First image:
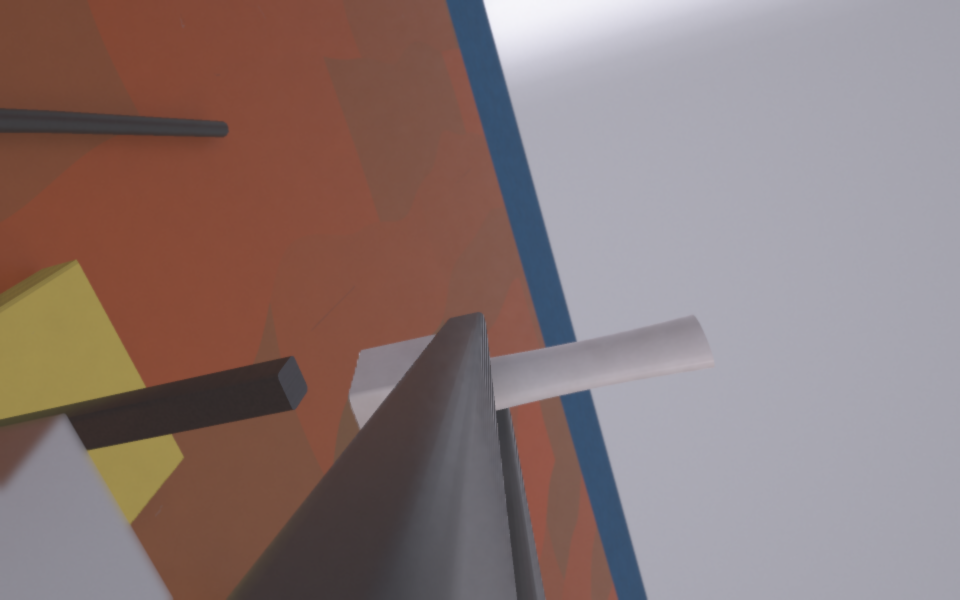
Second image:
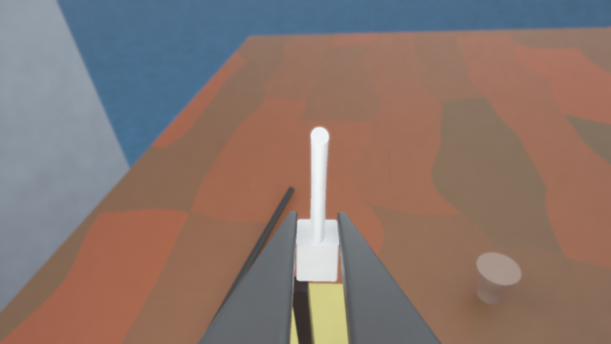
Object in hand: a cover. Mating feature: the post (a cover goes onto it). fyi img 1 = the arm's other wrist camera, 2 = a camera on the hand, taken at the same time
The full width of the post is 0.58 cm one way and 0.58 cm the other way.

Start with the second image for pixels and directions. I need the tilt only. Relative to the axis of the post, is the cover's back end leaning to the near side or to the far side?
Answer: far side

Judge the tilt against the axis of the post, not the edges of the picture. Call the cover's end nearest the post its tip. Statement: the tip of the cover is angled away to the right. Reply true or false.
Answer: false

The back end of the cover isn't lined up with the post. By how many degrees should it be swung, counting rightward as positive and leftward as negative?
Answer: -5°

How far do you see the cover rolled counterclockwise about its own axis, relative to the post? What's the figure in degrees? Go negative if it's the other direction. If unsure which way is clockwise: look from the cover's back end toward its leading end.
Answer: 3

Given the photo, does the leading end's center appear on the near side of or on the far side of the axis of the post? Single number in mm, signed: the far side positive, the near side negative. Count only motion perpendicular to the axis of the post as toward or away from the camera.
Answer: -1

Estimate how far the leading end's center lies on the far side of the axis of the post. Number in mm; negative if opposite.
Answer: -1

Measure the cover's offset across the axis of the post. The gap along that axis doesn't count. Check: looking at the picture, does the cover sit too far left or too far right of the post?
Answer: Too far right

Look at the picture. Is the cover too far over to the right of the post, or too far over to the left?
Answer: right
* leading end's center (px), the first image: (367, 409)
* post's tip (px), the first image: (293, 382)
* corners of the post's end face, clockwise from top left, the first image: (292, 353), (308, 389), (293, 412), (276, 375)
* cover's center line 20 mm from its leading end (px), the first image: (513, 379)
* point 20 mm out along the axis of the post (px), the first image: (432, 353)
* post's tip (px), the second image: (299, 283)
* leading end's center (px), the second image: (316, 267)
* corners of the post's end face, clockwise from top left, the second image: (291, 276), (308, 276), (307, 291), (289, 291)
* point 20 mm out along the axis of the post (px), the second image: (294, 242)
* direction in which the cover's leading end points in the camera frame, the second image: [0.00, 0.87, 0.48]
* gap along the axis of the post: 9 mm
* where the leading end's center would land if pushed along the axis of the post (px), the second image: (317, 284)
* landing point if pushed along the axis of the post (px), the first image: (310, 420)
